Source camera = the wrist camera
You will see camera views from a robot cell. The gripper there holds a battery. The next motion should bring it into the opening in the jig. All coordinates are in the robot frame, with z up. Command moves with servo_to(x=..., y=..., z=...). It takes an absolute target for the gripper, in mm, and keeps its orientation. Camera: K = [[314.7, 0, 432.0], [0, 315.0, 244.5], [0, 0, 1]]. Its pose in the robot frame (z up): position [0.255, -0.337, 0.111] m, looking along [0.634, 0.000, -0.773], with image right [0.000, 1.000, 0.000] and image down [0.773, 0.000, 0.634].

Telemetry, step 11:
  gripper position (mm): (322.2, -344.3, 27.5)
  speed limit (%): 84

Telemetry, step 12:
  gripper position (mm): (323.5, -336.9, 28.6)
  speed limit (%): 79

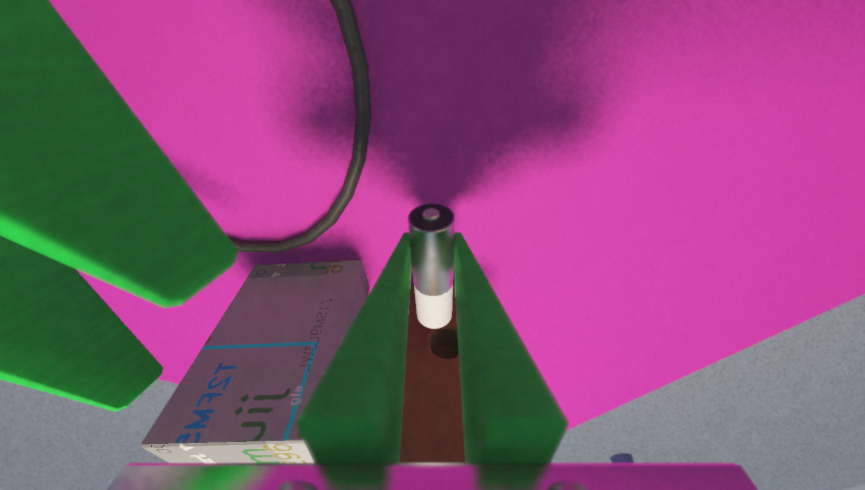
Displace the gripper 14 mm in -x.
servo_to(x=309.5, y=-336.9, z=28.6)
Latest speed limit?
79%
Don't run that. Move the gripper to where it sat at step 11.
servo_to(x=322.2, y=-344.3, z=27.5)
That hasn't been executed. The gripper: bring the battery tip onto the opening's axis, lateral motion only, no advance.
servo_to(x=323.5, y=-331.7, z=31.8)
